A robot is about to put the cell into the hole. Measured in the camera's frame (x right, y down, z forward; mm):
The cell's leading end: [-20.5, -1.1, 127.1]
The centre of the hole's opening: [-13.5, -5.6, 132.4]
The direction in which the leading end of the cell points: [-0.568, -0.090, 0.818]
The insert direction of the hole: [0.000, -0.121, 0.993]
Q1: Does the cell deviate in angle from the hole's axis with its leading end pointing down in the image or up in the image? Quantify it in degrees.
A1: Down, 1°
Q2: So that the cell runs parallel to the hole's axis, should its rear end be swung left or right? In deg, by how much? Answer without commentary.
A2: Left, 35°
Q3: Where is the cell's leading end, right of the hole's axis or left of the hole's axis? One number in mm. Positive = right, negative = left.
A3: -7.0
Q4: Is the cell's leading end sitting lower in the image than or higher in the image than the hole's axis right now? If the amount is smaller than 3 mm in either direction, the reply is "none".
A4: Lower
